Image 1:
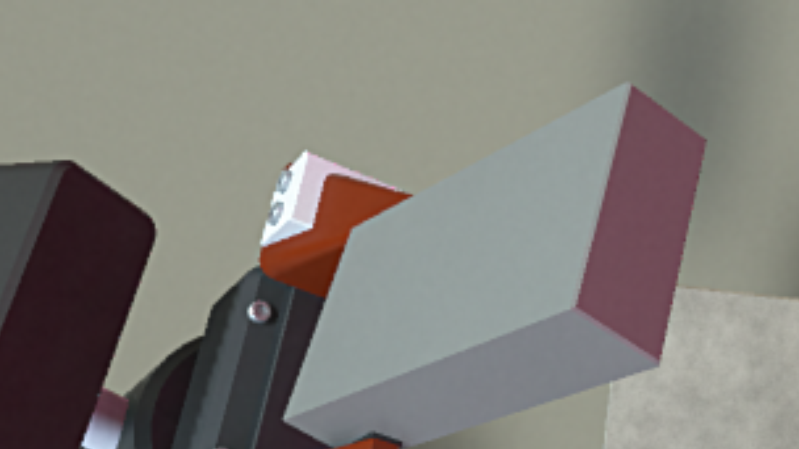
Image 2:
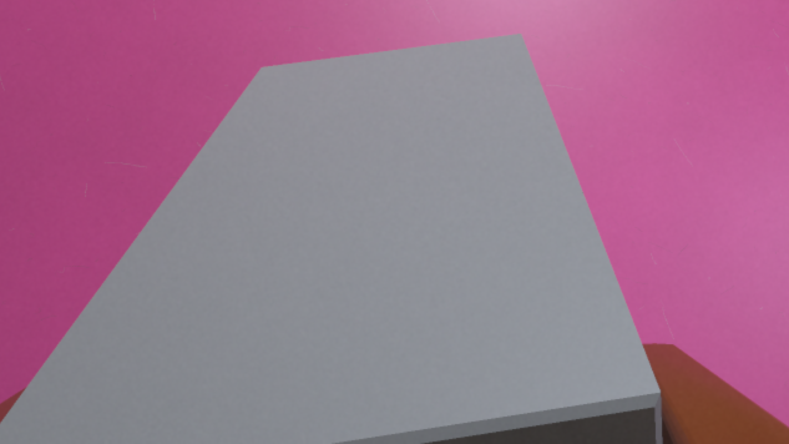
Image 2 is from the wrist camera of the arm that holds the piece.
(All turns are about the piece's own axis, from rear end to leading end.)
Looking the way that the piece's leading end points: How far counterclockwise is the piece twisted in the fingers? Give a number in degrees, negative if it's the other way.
6
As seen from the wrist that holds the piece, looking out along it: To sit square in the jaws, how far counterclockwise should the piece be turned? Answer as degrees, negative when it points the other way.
-6
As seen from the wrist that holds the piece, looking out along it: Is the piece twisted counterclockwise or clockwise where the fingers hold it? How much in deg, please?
counterclockwise, 6°
